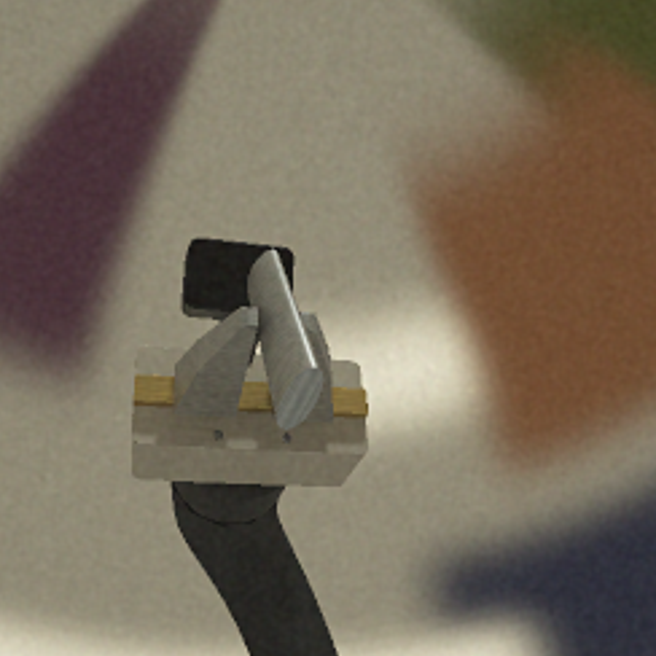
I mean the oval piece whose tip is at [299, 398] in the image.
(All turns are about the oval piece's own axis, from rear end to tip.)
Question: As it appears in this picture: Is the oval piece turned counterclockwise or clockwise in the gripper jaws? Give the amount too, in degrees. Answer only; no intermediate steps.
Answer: 18° clockwise
